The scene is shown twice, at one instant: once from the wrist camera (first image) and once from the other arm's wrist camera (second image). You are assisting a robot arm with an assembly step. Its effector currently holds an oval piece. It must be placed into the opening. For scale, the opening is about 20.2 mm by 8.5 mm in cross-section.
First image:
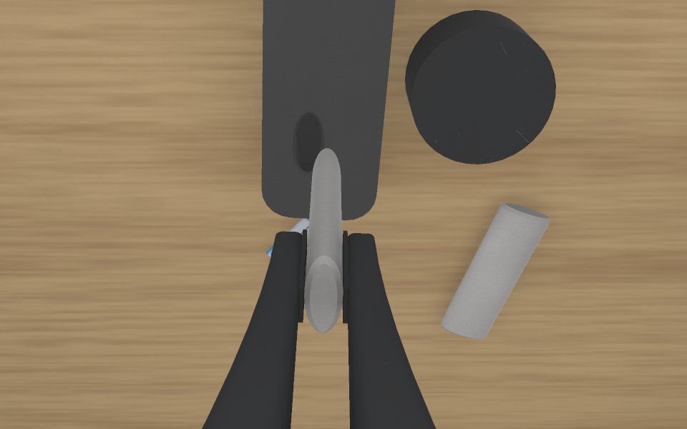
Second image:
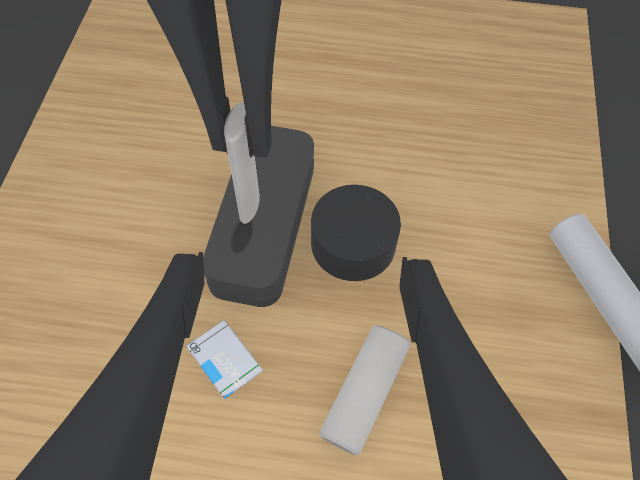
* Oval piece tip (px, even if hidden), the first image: [326, 178]
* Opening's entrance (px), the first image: [308, 144]
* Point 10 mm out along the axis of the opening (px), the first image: [307, 157]
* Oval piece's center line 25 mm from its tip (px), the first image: [325, 221]
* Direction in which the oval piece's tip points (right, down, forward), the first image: [-0.01, -0.48, 0.88]
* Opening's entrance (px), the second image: [241, 233]
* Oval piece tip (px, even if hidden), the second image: [249, 206]
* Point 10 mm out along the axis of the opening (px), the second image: [239, 223]
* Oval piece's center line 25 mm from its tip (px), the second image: [244, 173]
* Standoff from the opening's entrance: 25.6 mm
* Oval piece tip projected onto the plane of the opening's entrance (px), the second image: [254, 235]
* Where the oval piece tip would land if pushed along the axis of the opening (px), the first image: [327, 144]

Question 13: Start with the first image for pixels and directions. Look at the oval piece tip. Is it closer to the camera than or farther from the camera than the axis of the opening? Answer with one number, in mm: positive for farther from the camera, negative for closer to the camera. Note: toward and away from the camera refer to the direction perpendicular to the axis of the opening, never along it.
-0.5

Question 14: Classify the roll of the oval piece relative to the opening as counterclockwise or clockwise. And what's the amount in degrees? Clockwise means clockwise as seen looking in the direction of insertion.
2 degrees counterclockwise

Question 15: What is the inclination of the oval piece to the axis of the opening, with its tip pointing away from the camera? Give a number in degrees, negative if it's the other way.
0

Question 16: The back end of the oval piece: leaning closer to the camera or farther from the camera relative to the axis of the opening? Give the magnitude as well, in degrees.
0 degrees

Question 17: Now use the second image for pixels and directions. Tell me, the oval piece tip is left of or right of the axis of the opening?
Right

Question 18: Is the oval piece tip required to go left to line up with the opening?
Yes
